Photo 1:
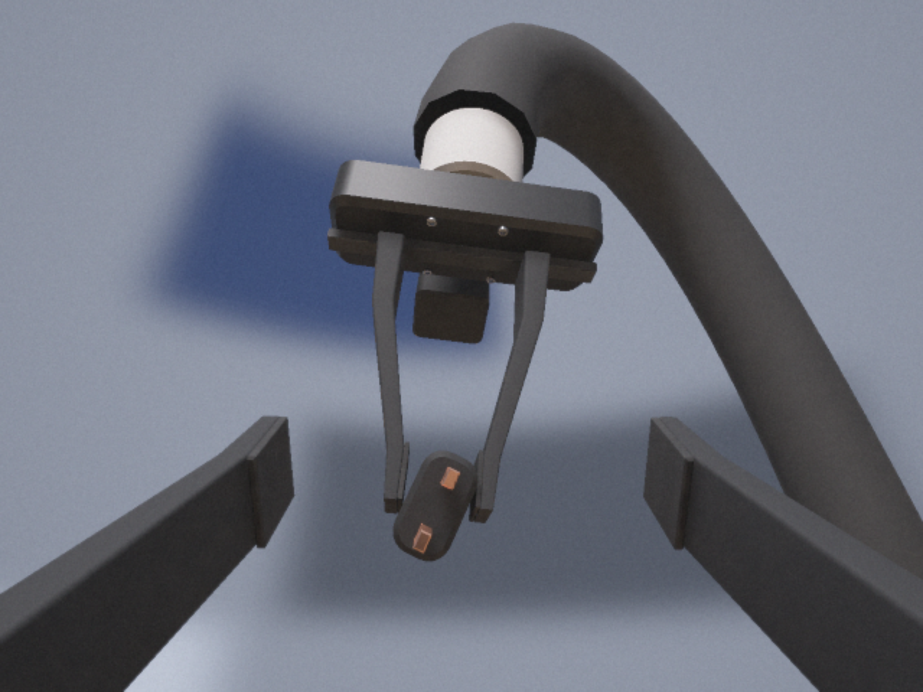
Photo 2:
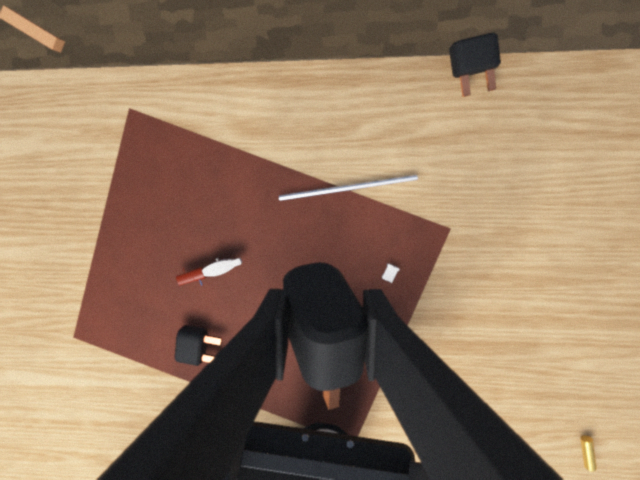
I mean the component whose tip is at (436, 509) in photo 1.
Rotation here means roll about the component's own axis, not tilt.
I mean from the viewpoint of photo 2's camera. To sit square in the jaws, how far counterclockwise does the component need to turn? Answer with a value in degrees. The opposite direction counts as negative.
-19
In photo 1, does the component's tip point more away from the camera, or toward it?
toward
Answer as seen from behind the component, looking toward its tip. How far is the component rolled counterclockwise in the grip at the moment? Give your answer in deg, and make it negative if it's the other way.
19
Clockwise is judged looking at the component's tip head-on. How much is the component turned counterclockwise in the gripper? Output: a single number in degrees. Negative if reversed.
-19
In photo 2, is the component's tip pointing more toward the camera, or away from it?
away
